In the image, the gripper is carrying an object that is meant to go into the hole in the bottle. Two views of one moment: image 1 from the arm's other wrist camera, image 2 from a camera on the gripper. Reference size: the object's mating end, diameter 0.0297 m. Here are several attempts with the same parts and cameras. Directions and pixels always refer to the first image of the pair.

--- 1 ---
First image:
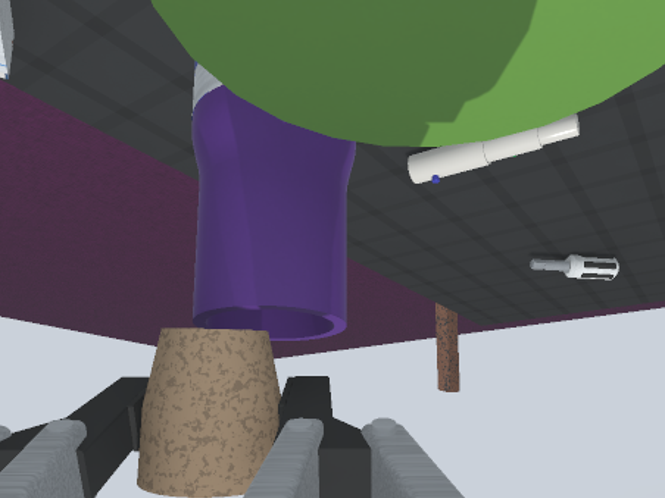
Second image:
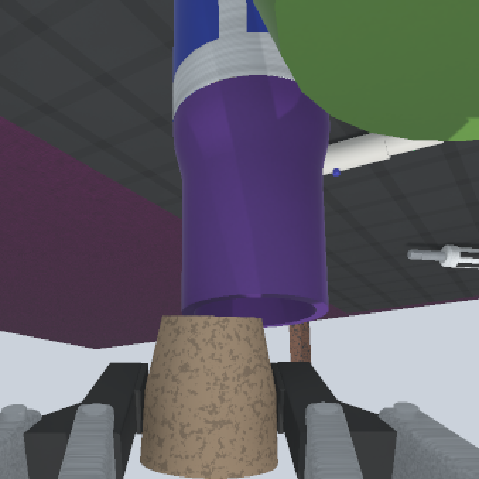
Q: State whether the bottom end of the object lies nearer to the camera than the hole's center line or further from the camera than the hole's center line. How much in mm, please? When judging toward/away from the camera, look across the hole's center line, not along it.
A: 6.9 mm nearer

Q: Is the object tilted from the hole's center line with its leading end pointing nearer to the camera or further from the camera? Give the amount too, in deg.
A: 12° nearer
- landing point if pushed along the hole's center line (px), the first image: x=216, y=316
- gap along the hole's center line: 3.1 mm

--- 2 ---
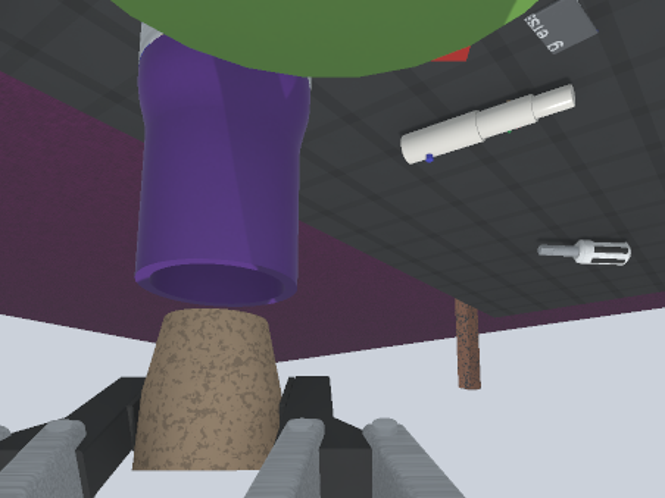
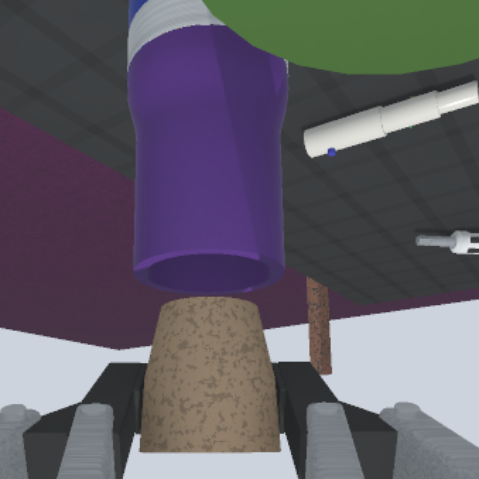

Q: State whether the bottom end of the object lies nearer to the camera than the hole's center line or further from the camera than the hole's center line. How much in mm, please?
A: 0.0 mm

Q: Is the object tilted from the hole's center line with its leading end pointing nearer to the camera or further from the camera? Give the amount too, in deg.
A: 0°
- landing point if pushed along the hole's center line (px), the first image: x=218, y=285
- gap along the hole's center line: 8.3 mm

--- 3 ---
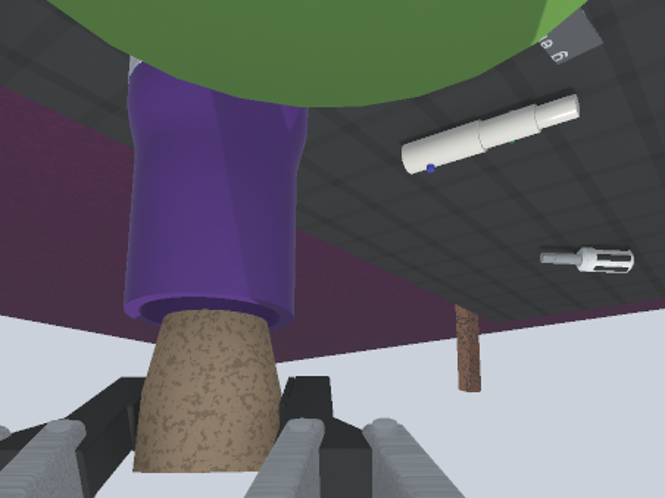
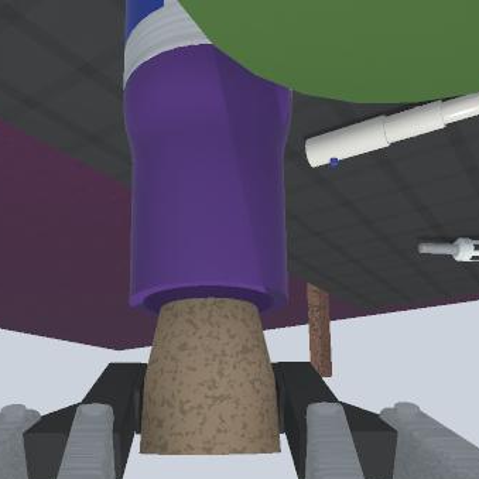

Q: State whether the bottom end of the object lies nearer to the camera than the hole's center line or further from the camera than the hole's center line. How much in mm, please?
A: 3.8 mm further

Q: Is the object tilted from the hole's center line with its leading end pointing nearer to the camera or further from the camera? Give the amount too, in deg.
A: 1° nearer
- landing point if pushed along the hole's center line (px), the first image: x=216, y=320
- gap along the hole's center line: 0.3 mm
